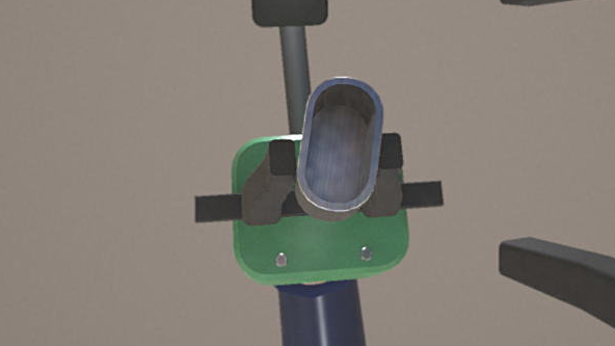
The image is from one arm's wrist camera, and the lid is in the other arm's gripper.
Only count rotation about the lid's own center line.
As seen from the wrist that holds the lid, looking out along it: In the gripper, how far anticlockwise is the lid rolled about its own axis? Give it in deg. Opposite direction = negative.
11

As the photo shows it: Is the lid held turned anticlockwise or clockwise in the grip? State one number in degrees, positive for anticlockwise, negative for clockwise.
-11

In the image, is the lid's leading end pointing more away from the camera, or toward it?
toward

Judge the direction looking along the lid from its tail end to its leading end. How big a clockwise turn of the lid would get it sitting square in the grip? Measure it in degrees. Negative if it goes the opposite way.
11

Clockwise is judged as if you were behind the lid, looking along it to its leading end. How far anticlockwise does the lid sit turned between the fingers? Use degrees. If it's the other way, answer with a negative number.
11
